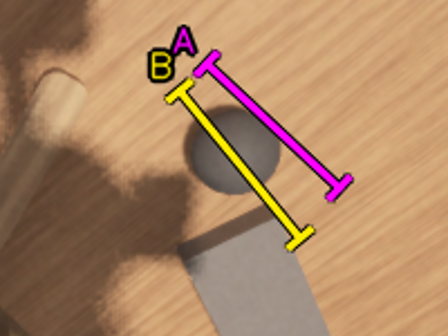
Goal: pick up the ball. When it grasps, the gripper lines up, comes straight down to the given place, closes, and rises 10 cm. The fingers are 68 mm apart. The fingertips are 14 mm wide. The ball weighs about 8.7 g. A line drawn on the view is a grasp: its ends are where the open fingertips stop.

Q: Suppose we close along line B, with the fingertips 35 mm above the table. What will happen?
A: The fingers miss it, and close on air.
